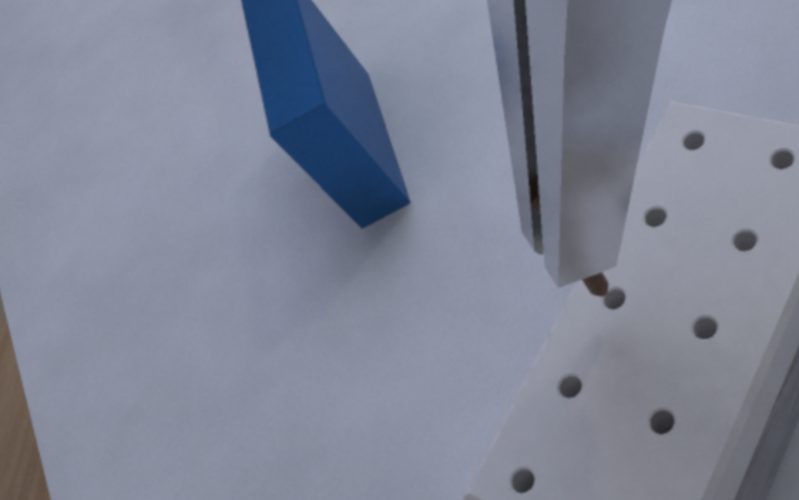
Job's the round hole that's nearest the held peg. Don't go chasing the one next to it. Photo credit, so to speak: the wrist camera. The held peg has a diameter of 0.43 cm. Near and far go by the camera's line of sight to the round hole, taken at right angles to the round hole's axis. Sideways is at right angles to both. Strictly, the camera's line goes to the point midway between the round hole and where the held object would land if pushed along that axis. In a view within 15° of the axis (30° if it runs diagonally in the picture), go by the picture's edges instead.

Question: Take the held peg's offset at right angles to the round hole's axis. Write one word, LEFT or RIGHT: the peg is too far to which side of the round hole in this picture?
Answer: LEFT
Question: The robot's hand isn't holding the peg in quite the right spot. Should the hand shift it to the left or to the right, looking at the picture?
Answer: It should shift it to the right.
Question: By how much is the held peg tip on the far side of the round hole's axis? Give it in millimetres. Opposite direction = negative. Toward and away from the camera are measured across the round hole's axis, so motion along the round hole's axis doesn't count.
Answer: -2.1
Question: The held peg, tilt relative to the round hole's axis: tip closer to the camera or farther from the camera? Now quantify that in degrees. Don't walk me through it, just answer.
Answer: 0 deg
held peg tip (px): (602, 292)
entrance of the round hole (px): (614, 298)
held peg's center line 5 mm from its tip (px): (594, 280)
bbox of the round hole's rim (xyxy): [603, 288, 625, 308]
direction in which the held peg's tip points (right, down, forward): [0.32, 0.48, 0.82]
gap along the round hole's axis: 7.7 mm
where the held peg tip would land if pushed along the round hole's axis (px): (612, 308)
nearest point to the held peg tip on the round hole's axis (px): (603, 281)
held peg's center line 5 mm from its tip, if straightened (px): (594, 280)
